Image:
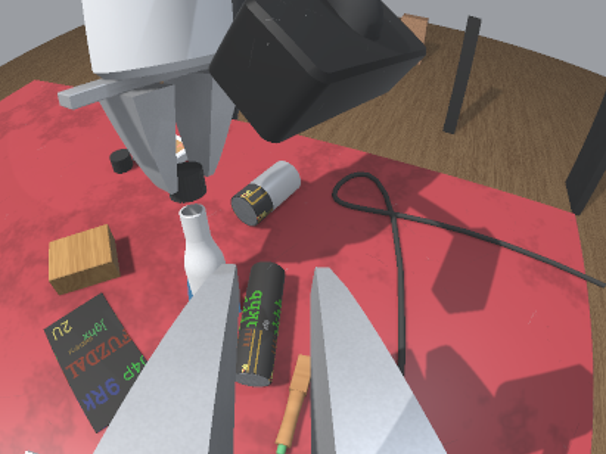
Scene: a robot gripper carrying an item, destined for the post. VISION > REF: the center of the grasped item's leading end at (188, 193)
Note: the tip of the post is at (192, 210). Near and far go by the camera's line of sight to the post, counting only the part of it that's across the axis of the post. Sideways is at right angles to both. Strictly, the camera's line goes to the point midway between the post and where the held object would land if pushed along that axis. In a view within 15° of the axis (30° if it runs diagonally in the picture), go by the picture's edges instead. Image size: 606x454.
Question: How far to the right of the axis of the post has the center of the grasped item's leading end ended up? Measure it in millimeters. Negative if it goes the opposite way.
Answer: 0.0
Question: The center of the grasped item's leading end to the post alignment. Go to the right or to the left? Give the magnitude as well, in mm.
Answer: 0.0 mm
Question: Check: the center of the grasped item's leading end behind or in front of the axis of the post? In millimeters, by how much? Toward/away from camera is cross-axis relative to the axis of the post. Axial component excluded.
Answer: 0.0 mm
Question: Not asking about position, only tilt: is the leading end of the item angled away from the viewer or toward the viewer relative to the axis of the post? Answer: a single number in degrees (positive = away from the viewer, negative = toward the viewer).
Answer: 0
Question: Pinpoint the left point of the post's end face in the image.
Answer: (179, 213)
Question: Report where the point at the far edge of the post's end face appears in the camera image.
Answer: (190, 204)
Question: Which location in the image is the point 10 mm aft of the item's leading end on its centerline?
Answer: (184, 176)
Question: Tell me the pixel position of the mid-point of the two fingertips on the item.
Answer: (185, 181)
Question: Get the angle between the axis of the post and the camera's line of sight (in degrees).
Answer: 61
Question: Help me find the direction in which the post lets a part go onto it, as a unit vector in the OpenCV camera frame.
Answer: [0.05, 0.88, 0.48]
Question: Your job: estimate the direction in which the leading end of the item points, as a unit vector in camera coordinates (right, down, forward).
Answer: [0.05, 0.88, 0.48]
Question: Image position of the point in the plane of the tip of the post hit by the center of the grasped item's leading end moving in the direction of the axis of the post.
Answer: (192, 210)
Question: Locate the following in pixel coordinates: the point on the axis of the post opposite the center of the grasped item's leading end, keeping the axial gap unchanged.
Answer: (188, 193)
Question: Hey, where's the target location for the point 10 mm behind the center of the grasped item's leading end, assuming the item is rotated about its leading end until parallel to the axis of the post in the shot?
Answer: (184, 176)
